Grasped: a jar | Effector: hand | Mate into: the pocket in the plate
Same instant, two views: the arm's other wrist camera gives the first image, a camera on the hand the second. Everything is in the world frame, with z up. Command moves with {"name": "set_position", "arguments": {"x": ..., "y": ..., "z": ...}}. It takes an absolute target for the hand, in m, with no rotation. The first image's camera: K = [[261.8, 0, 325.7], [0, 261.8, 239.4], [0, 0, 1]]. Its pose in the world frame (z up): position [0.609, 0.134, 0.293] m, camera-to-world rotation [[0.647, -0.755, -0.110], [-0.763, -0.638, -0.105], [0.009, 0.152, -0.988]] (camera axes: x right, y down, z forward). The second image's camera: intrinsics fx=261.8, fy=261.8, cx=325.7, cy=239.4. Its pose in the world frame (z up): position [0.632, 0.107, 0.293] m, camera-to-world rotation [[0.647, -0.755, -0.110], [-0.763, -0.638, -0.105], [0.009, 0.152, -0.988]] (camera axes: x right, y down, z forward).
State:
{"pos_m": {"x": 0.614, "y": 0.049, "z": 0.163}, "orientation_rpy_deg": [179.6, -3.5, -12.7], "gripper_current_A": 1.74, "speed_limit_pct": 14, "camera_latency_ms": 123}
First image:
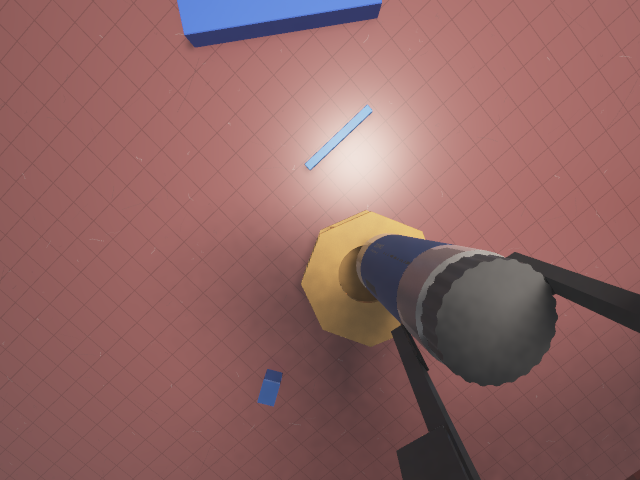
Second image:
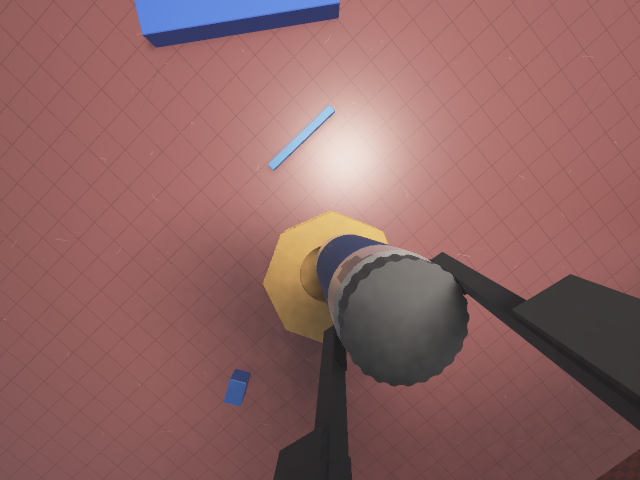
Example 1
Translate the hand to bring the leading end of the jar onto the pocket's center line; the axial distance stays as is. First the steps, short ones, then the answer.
Now at {"x": 0.614, "y": 0.049, "z": 0.163}
Move by {"x": -0.018, "y": 0.003, "z": 0.000}
x: 0.614 - 0.018 = 0.596
y: 0.049 + 0.003 = 0.052
z: 0.163 + 0.000 = 0.163
Answer: {"name": "set_position", "arguments": {"x": 0.596, "y": 0.052, "z": 0.163}}
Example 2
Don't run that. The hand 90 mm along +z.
{"name": "set_position", "arguments": {"x": 0.614, "y": 0.049, "z": 0.253}}
